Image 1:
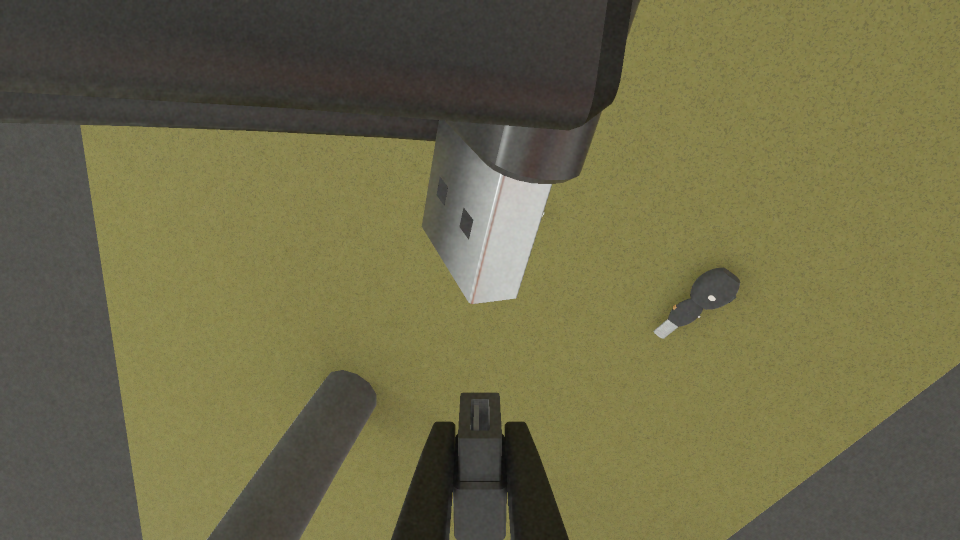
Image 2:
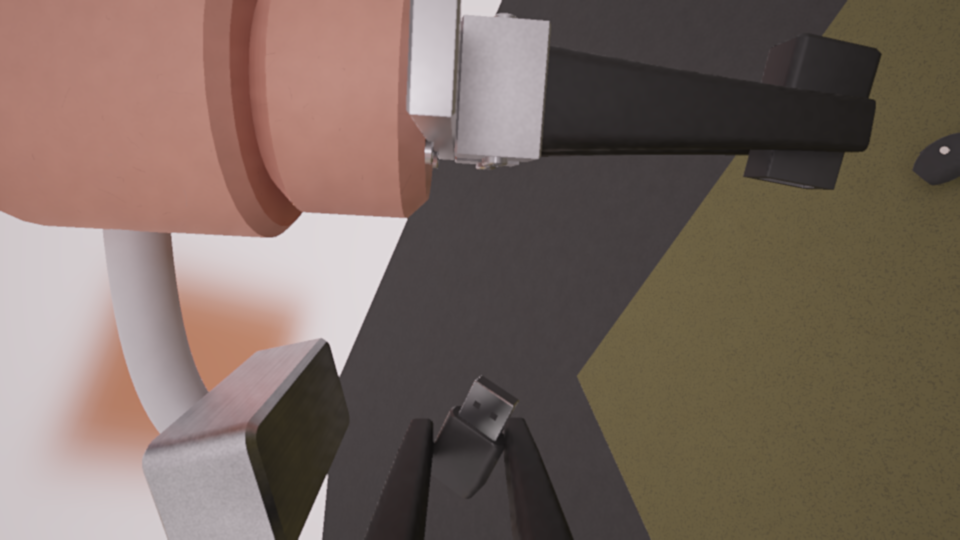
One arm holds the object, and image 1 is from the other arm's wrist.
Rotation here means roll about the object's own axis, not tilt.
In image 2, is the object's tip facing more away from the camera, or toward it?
Toward
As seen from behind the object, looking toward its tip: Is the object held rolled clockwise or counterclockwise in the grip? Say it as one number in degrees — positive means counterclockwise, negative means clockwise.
28
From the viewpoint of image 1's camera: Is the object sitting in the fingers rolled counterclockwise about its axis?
Yes
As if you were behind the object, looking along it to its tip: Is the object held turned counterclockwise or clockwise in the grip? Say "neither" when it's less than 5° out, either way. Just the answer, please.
Counterclockwise
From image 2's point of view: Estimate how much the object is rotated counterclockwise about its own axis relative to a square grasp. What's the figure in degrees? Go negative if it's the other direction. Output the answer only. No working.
-28
